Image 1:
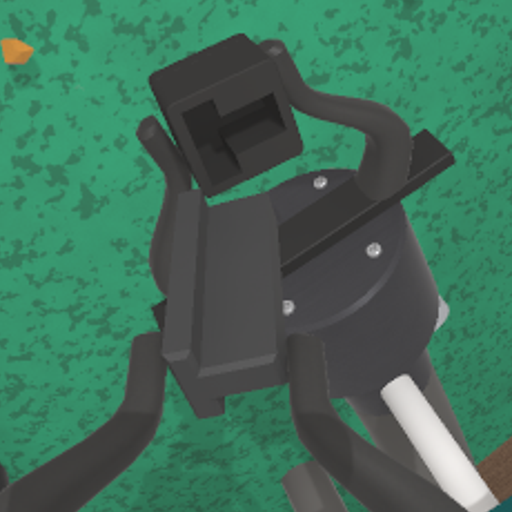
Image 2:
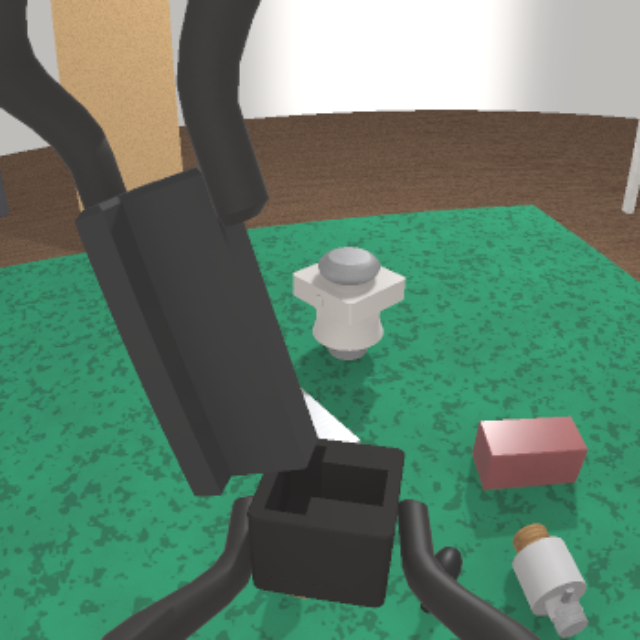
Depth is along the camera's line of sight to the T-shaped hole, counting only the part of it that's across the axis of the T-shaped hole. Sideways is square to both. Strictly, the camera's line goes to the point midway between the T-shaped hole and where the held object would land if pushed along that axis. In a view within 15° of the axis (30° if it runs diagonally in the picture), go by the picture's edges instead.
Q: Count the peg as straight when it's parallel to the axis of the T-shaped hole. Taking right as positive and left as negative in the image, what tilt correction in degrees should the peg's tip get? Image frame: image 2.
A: -17.7°

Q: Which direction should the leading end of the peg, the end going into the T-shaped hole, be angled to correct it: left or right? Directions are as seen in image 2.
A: left

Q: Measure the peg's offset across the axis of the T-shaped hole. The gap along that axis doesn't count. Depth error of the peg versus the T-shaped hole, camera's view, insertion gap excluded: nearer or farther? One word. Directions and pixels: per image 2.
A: nearer

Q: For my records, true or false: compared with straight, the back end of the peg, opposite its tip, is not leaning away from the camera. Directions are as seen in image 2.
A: False

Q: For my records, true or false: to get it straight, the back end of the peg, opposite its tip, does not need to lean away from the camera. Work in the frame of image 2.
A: True

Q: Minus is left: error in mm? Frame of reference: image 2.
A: -14.4 mm
